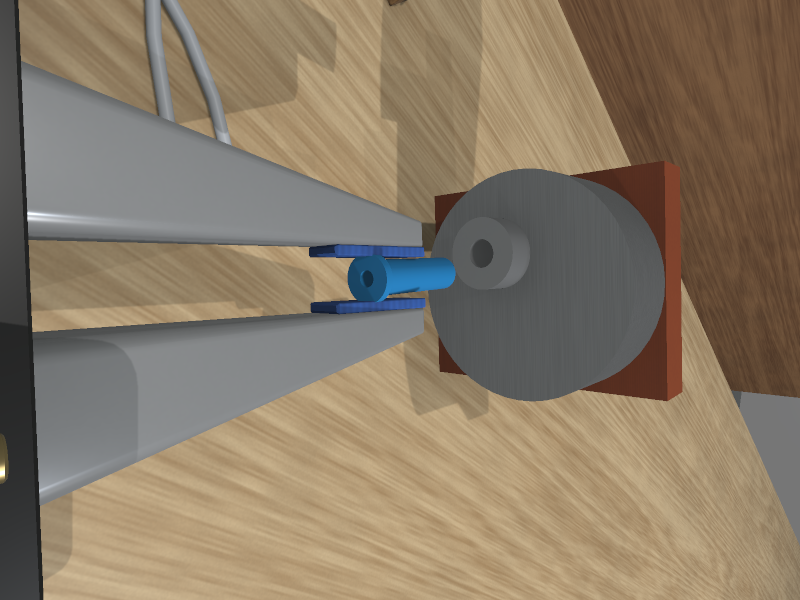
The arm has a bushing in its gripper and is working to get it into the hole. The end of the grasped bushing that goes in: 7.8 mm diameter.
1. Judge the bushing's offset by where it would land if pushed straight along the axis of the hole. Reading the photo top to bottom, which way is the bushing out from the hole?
Toward the bottom
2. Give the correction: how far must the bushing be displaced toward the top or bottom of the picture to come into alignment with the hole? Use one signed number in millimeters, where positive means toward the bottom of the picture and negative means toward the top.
-5 mm
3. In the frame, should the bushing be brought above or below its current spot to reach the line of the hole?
Above
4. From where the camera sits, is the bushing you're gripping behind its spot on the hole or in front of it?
In front
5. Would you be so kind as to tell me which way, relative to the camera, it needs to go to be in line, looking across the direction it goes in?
Away from the camera
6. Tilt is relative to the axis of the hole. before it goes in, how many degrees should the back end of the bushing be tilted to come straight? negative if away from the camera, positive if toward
-7°
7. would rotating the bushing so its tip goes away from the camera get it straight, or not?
no
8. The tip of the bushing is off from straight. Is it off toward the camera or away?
away
